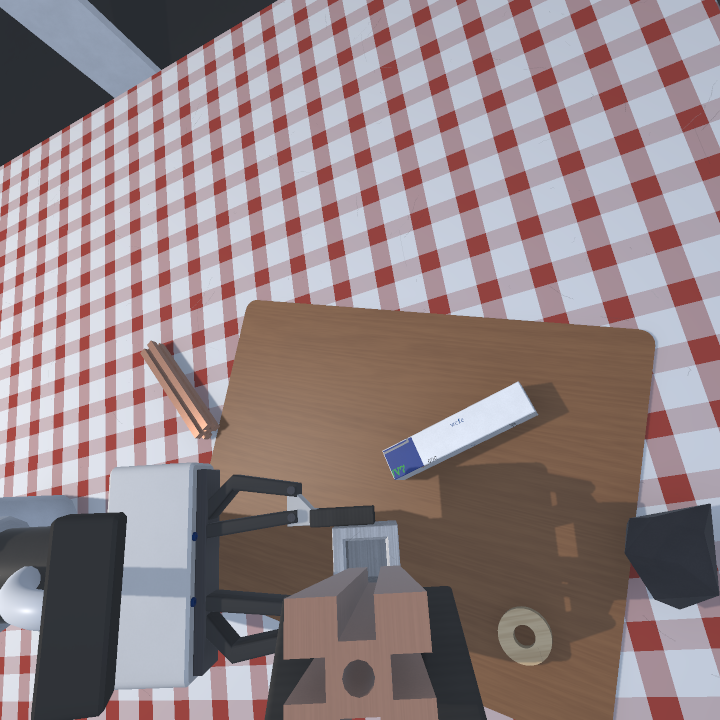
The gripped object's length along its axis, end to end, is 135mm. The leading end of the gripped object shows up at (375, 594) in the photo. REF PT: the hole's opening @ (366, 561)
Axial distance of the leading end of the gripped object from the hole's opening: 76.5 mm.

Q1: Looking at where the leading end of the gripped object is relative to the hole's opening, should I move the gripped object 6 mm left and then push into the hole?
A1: Not yet. Tilt the gripped object's tail end 7.4 degrees down in the image, pivoting on its tip. Then make that move, and guide it straight in.
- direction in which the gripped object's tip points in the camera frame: [0.05, 0.36, 0.93]
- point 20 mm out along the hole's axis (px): (365, 568)
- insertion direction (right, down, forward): [0.04, 0.23, 0.97]
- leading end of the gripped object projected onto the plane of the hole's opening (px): (377, 562)
